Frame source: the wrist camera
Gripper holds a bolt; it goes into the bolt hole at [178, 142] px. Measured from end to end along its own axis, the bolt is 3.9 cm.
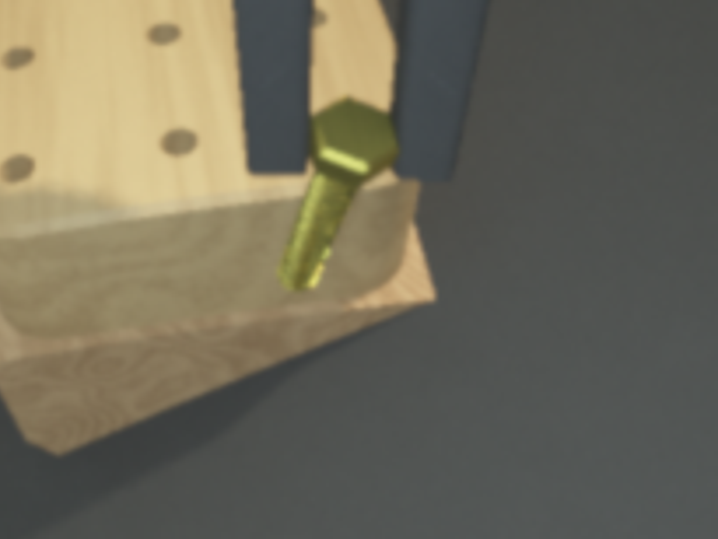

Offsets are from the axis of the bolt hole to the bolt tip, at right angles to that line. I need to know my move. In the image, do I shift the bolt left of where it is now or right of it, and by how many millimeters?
Left of it, 17.0 mm

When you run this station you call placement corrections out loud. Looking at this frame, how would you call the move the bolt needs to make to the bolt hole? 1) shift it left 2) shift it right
1

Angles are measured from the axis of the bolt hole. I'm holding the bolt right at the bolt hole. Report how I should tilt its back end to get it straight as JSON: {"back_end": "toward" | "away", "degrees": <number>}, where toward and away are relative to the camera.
{"back_end": "away", "degrees": 10}

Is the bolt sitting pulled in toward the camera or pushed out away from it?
Pulled in toward the camera, 29.2 mm.

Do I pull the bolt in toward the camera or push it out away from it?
Push it out away from the camera, 29.2 mm.

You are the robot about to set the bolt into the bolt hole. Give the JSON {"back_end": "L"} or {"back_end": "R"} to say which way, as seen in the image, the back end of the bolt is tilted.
{"back_end": "R"}
